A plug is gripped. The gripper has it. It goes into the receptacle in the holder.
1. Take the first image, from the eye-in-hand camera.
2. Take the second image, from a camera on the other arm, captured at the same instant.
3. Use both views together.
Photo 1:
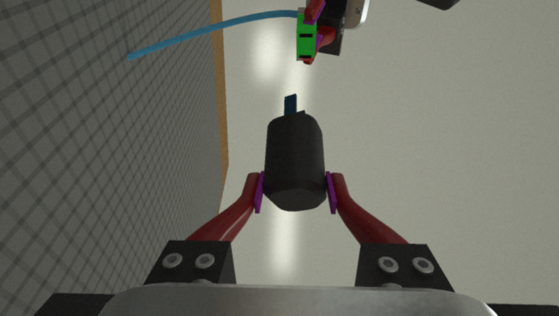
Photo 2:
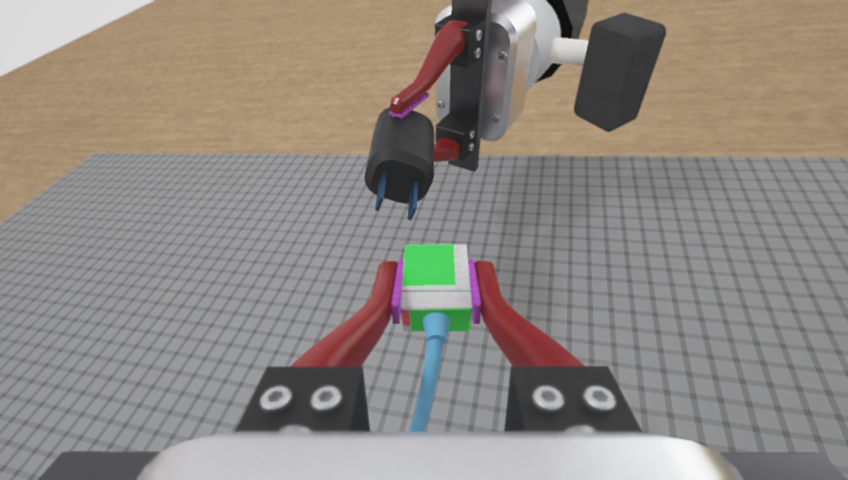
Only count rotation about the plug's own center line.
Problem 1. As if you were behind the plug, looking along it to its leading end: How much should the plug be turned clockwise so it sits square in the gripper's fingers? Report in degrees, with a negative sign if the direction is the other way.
22.0
